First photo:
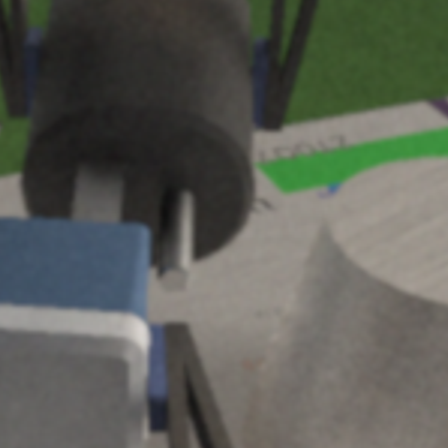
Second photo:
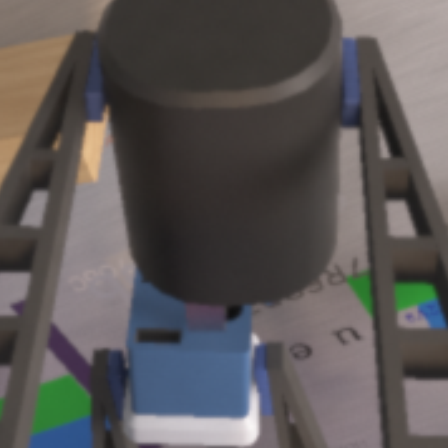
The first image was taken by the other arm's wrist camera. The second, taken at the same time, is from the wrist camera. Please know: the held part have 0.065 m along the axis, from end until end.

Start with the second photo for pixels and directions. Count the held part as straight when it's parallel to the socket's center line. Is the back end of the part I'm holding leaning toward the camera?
Yes.

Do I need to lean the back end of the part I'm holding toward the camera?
No.

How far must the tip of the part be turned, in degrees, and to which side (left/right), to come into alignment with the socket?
3 degrees, left

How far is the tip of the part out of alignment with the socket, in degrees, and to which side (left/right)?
3 degrees, right

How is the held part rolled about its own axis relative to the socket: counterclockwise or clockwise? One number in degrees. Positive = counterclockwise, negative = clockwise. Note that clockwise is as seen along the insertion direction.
2
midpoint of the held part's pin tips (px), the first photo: (130, 278)
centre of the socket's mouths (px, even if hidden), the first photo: (70, 276)
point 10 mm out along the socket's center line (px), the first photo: (78, 233)
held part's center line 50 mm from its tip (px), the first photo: (145, 71)
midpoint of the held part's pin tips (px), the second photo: (237, 296)
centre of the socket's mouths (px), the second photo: (191, 306)
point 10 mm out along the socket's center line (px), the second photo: (190, 268)
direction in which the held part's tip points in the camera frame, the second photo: [0.05, 0.76, 0.65]
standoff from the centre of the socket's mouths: 1.9 mm
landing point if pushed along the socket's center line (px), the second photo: (237, 303)
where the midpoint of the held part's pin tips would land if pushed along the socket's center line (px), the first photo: (129, 286)

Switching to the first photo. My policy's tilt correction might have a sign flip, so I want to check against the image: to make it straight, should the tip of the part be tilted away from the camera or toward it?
The tip should be tilted toward the camera.

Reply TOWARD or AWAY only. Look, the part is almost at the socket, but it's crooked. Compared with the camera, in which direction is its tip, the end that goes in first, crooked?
AWAY
